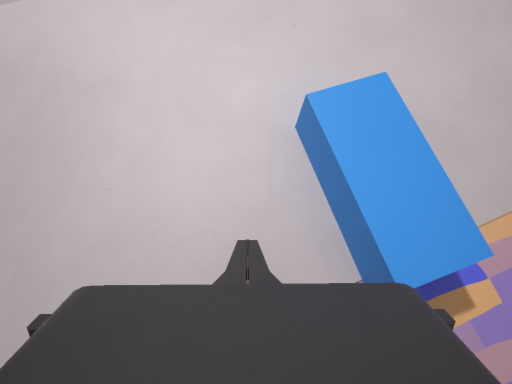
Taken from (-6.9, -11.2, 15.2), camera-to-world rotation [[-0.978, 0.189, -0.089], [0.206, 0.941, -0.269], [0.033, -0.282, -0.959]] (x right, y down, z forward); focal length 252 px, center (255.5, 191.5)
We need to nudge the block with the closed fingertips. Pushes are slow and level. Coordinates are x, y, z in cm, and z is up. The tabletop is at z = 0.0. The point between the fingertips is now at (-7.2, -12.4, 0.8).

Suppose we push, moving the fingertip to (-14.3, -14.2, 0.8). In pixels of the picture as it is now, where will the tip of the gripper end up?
(357, 188)

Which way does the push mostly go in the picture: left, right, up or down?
right

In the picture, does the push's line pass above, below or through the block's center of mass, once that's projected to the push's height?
Through it

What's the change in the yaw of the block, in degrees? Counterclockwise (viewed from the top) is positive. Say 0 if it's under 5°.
0

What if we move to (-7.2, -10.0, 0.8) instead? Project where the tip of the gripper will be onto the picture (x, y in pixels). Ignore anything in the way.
(256, 287)
